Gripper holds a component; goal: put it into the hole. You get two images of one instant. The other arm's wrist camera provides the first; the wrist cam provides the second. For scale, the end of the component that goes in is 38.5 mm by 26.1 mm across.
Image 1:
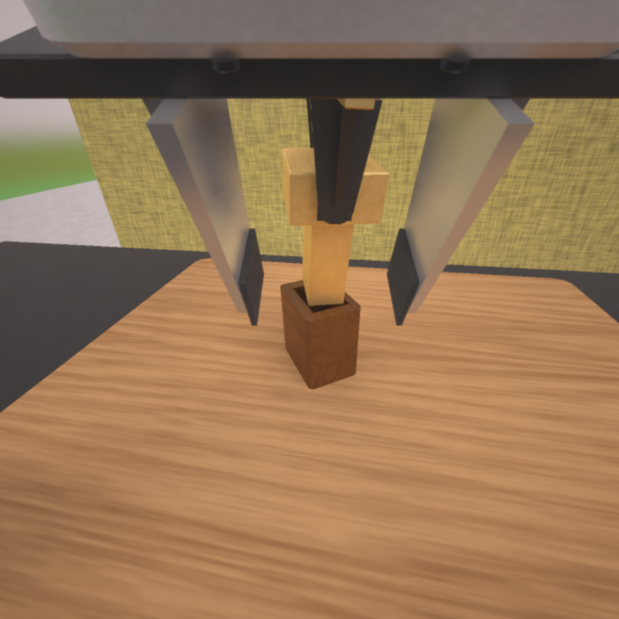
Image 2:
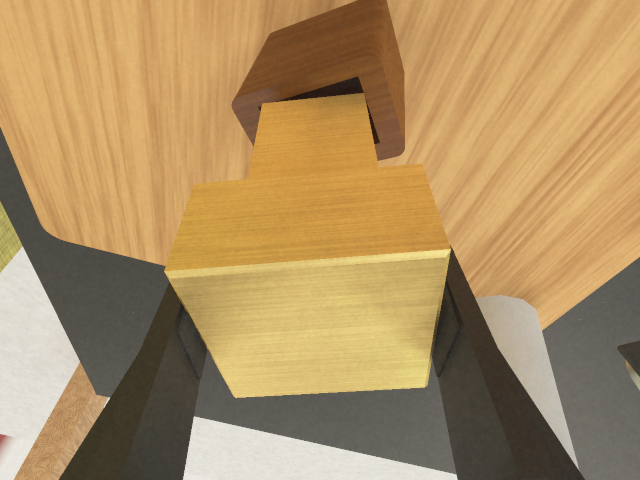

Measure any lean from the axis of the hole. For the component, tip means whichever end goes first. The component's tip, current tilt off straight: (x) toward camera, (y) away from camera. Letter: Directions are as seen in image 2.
y
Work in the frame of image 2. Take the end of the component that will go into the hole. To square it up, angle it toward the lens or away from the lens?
Toward the lens
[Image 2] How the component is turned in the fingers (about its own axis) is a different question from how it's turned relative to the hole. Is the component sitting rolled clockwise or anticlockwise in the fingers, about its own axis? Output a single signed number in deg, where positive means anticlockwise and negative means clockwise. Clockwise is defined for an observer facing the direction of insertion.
+6
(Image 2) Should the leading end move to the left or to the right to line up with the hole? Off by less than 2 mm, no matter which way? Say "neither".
neither
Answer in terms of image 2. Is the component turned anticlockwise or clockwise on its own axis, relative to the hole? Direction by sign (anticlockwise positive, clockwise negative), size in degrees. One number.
-15
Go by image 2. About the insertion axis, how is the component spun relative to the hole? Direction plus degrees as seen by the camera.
CW 15°
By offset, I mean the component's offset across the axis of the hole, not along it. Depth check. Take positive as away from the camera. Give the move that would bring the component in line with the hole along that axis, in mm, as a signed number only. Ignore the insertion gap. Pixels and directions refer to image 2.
+1.4
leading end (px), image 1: (321, 289)
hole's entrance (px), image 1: (319, 295)
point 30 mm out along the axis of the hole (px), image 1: (319, 260)
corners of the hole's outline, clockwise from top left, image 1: (292, 288), (325, 281), (349, 303), (313, 313)
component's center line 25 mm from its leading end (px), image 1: (323, 261)
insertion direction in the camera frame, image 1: [0.02, 0.86, 0.51]
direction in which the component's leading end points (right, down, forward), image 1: [-0.04, 0.77, 0.63]
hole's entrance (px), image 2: (319, 125)
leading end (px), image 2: (316, 129)
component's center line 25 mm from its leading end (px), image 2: (316, 165)
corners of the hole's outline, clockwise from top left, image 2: (257, 106), (358, 76), (380, 142), (288, 165)
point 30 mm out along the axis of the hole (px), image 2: (308, 170)
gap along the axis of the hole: 5.6 mm
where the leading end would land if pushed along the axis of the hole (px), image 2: (318, 121)
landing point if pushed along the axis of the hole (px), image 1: (321, 295)
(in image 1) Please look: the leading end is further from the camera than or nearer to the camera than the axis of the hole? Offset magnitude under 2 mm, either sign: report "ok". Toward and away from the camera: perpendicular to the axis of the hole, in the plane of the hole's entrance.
ok
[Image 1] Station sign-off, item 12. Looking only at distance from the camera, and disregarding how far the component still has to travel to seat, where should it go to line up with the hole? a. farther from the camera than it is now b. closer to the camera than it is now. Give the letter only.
b
